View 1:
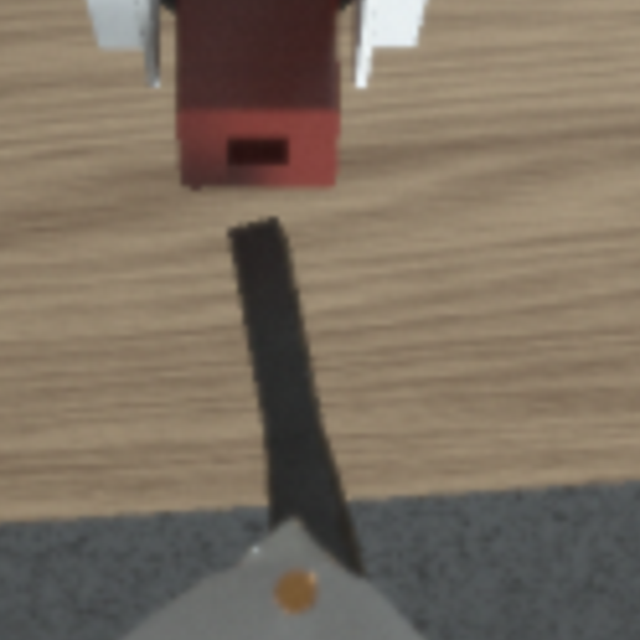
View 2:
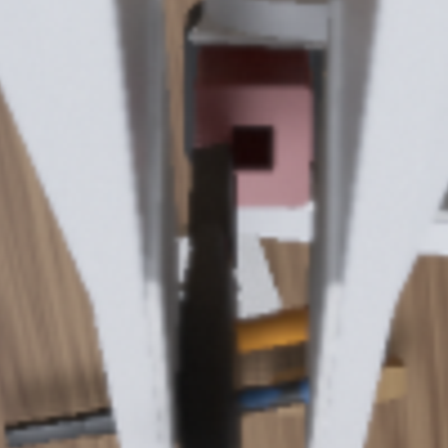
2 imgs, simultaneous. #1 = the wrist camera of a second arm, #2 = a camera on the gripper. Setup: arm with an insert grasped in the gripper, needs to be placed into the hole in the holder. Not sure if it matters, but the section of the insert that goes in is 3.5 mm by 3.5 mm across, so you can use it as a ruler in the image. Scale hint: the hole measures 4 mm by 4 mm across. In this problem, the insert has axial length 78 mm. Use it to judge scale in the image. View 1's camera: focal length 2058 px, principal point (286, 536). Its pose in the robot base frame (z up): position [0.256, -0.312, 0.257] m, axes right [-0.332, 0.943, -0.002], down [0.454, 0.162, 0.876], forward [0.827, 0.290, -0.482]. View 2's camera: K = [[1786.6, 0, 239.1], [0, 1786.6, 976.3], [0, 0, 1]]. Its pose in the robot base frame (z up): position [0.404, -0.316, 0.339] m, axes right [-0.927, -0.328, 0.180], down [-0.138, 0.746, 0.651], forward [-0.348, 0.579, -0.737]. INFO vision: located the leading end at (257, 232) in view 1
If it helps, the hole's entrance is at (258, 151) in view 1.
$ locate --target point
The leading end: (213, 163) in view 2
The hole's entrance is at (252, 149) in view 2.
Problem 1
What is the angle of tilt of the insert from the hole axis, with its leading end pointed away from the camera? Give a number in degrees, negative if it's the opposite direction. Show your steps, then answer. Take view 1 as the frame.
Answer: Leading end at (257, 232)
10 mm back along its center line: (282, 369)
If it were straight, that would be at (259, 371)
The difference has a component of 0.4 px nearer to the camera
At about 5.96 px/mm, that's 0.4 / 5.96 = 0.1 mm
Its rear end leans asin(0.1 / 10) = 1° that way, so its leading end points further from the camera
Answer: +1
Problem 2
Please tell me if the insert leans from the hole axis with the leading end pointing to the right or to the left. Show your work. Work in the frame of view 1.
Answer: Leading end at (257, 232)
10 mm back along its center line: (282, 369)
If it were straight, that would be at (259, 371)
The difference has a component of 23.8 px to the right
At about 15.36 px/mm, that's 23.8 / 15.36 = 1.5 mm
Its rear end leans asin(1.5 / 10) = 9° that way, so its leading end points to the left
Answer: Left
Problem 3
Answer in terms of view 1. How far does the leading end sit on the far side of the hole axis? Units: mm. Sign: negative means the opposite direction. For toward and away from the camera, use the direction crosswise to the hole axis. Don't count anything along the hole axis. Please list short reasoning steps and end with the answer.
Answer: View 1: leading end at (257, 232), hole at (258, 151)
View 2: leading end at (213, 163), hole at (252, 149)
Let g be the gap along the axis, d the offset away from view 1's camera, and s the offset to the right in view 1
s ≈ -0.1 mm
In view 1 it looks 5.3 mm out along the axis: 0.88 g + 0.48 d = 5.3
In view 2 it looks -3.5 mm across the axis (right is positive): -1.0 d - 0.01 s = -3.5
Solving: g = 4.1 mm, d = 3.5 mm
Answer: +3.5
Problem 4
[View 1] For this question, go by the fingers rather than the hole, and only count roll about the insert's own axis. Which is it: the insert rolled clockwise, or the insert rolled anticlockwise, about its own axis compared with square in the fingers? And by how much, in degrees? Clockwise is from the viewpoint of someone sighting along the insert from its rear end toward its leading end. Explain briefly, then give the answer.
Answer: Across its leading end, its midline runs from (232, 239) to (283, 226)
Square in the fingers, that would run from (231, 236) to (283, 228)
So it's rolled about 12° anticlockwise
Answer: Anticlockwise, 12°
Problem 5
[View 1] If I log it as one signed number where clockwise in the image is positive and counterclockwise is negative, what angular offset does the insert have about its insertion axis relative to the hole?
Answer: -12°
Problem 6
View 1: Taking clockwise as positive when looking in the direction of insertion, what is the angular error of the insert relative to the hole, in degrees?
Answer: -12°
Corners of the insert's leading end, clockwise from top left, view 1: (226, 228), (277, 215), (288, 237), (238, 250)
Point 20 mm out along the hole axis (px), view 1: (260, 436)
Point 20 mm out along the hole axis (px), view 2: (252, 229)
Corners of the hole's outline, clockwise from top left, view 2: (230, 125), (275, 126), (274, 172), (230, 171)
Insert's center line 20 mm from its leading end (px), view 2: (211, 283)
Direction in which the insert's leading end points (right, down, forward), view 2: [0.00, -0.78, 0.63]
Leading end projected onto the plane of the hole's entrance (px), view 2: (214, 147)
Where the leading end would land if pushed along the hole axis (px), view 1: (257, 176)
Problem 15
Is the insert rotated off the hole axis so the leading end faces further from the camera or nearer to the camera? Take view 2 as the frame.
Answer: Nearer
